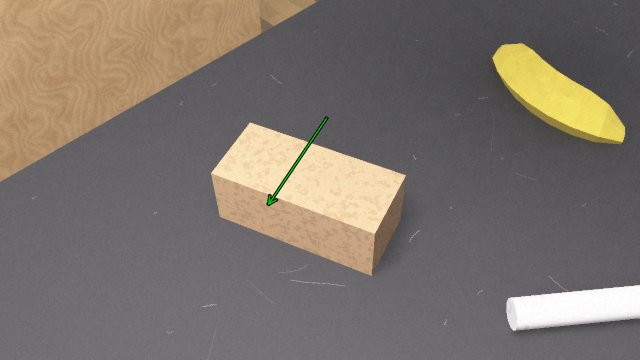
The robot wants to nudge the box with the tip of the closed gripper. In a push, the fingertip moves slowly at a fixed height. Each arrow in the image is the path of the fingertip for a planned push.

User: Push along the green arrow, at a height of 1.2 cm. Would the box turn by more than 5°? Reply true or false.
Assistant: true
